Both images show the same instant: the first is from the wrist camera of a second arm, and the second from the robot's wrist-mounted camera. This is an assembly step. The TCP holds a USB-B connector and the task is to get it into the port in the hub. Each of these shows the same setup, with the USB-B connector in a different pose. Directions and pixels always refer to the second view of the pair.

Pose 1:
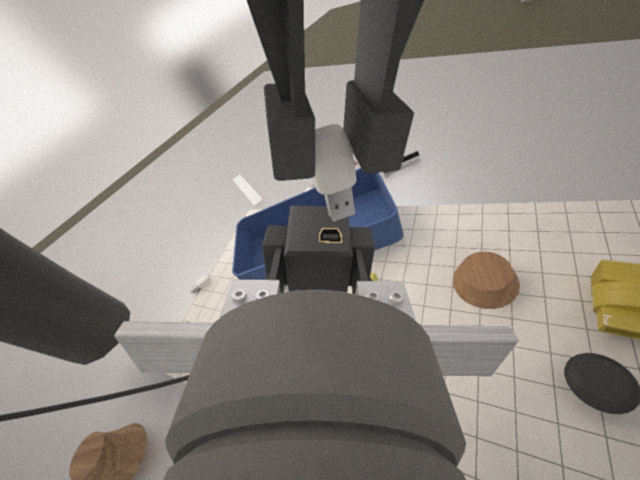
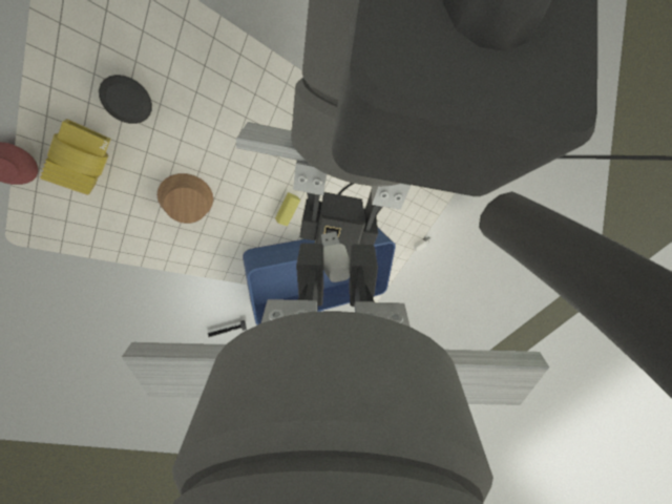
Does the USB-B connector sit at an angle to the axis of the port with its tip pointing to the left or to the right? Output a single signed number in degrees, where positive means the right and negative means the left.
-12

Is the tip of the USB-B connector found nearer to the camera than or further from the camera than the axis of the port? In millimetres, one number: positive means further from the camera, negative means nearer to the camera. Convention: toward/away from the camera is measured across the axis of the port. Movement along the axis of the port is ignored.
-9.5

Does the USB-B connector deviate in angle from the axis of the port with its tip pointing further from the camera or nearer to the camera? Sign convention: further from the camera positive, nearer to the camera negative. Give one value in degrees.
-2

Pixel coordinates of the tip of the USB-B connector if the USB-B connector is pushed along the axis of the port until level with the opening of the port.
[330, 219]

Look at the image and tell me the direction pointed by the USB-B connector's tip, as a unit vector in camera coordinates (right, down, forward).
[-0.18, -0.62, 0.76]

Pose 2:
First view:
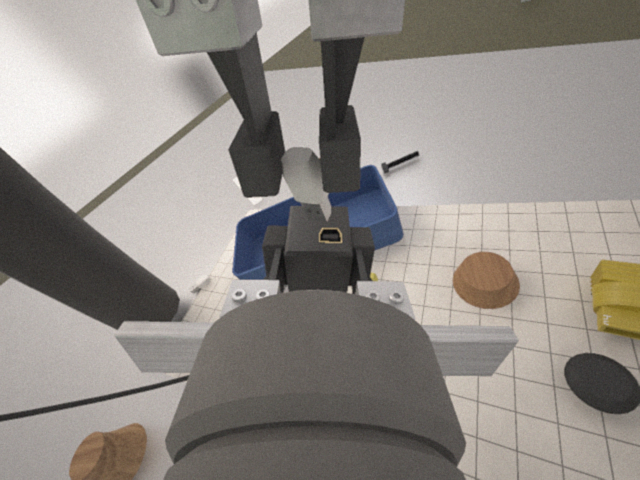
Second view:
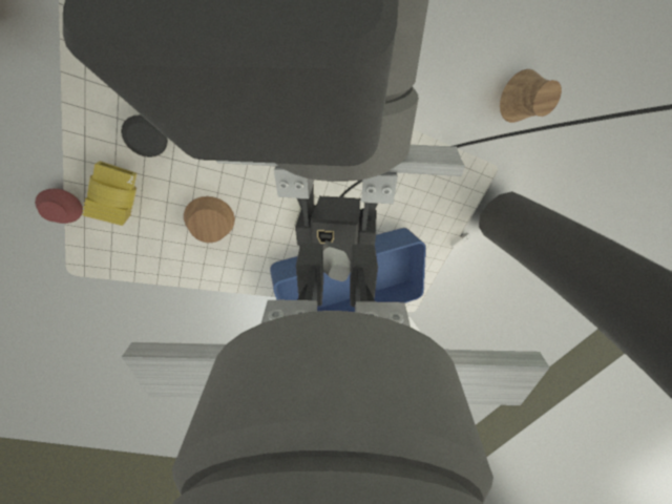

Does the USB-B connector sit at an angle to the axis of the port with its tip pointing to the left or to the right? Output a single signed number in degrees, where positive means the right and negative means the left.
-13

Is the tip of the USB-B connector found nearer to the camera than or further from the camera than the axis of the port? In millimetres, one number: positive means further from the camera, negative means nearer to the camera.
-1.7

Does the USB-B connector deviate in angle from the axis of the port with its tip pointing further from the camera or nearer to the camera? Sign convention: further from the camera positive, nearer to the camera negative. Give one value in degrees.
15

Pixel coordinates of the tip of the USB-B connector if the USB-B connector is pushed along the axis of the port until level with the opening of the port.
[332, 236]

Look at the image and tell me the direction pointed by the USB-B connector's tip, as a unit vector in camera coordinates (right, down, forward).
[-0.17, -0.39, 0.90]

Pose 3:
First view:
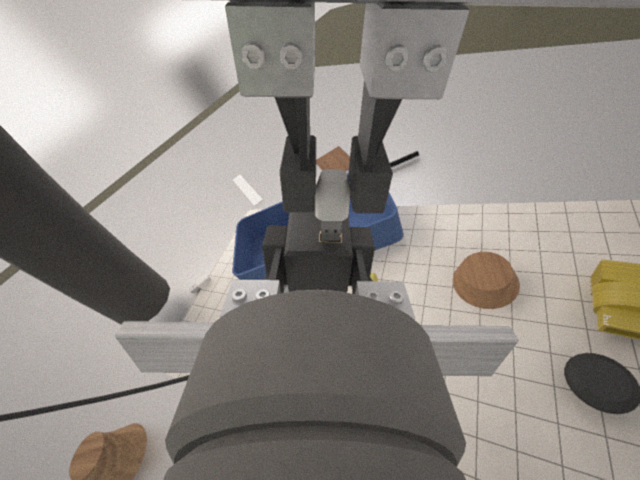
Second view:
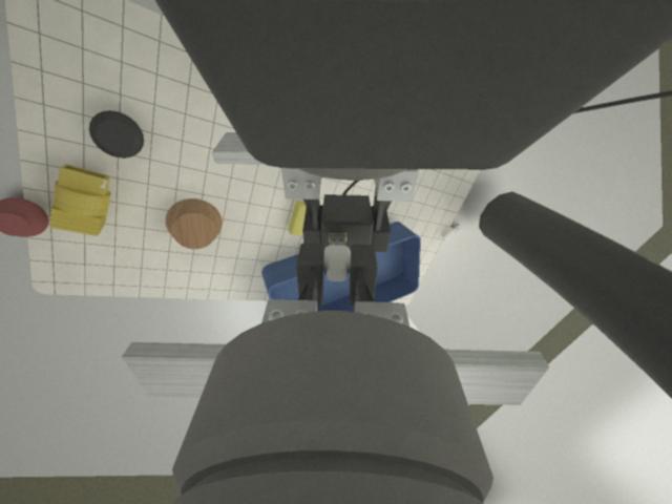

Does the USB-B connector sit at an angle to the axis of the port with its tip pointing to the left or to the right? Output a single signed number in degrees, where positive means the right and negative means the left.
0

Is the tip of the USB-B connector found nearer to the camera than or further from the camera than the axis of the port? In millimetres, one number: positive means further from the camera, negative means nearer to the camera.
0.0

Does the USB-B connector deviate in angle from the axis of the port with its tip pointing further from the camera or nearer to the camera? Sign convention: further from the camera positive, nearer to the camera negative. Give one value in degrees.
0

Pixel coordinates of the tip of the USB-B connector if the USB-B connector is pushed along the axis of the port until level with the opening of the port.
[337, 239]

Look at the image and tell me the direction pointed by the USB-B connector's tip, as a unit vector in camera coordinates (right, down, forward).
[0.02, -0.59, 0.81]

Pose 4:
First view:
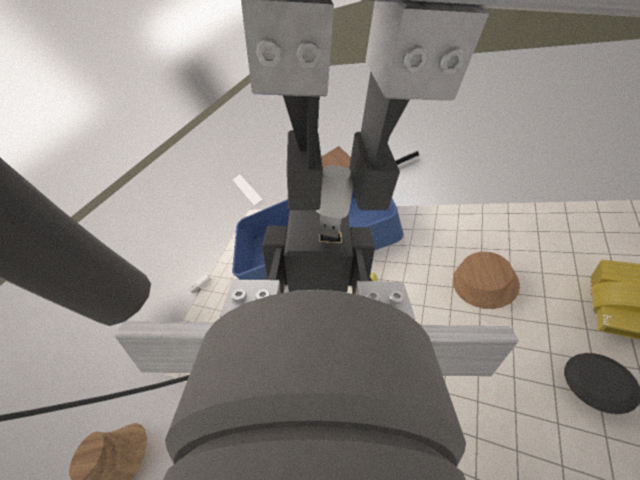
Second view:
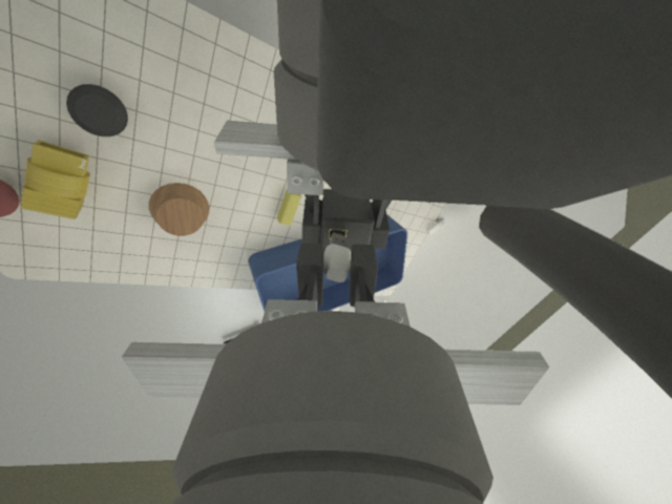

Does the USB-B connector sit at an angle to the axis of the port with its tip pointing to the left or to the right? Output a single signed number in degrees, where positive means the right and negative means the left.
2

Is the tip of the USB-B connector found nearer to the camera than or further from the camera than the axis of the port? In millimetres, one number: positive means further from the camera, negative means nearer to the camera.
1.6

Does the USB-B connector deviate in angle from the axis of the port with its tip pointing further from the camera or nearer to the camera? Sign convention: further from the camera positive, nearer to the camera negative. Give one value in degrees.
3

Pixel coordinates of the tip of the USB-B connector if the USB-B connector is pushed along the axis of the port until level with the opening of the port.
[337, 238]

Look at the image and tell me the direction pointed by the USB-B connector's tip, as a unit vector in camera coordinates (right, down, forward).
[0.02, -0.59, 0.81]

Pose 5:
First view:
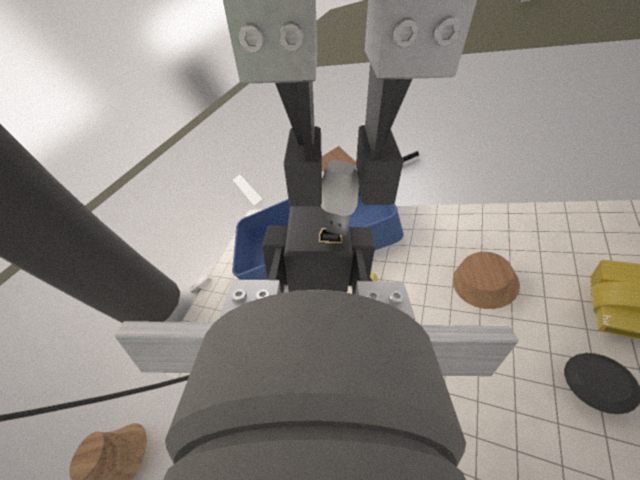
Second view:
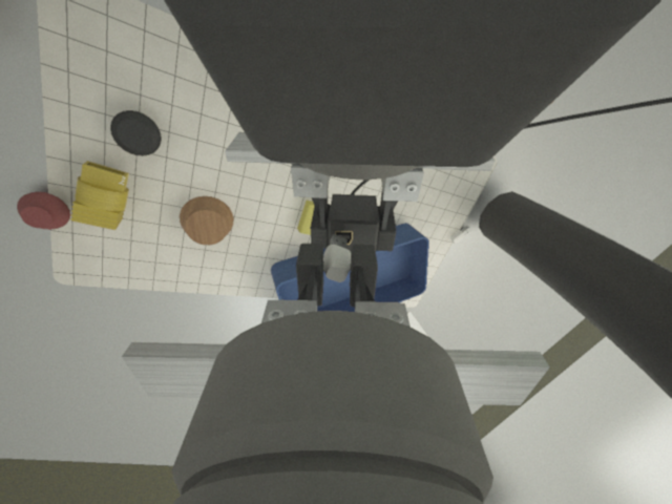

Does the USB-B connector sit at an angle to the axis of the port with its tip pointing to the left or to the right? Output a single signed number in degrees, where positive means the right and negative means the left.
-2

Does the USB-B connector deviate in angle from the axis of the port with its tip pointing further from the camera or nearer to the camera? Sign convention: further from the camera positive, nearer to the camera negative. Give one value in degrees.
3

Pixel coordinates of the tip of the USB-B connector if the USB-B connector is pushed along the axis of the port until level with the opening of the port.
[337, 237]

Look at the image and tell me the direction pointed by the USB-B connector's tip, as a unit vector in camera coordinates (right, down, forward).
[0.02, -0.55, 0.84]
